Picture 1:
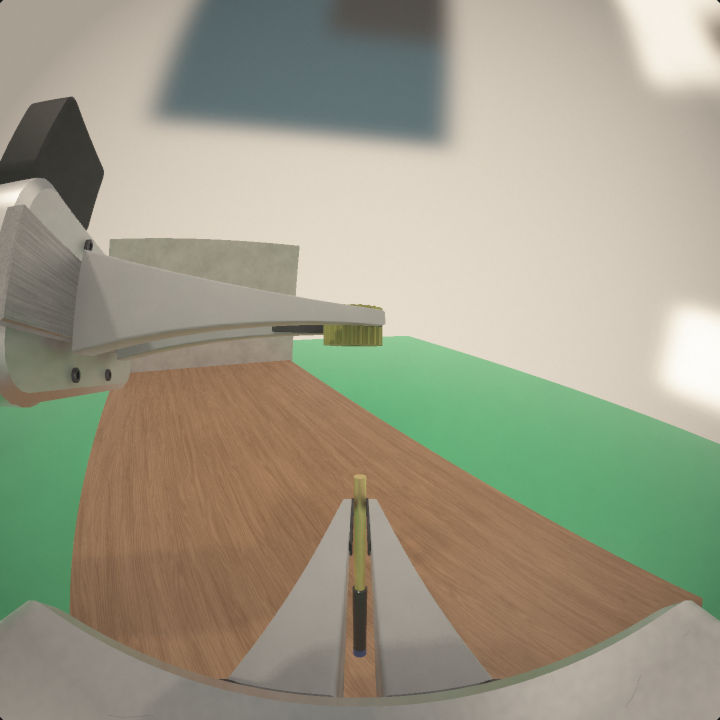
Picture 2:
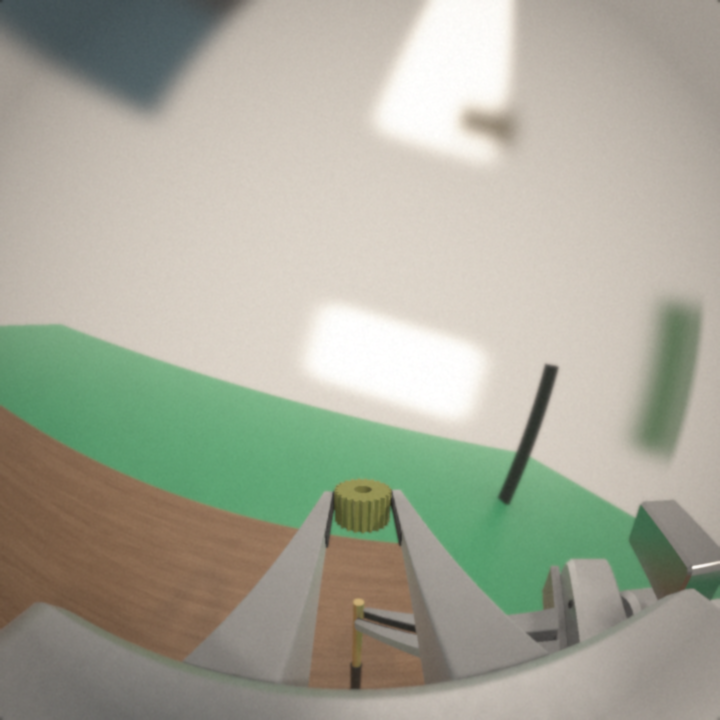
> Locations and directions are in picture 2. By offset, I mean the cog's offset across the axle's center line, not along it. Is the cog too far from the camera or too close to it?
Too close to the camera, by 3.4 mm.
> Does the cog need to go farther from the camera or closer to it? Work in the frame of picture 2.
Farther from the camera, by 3.4 mm.
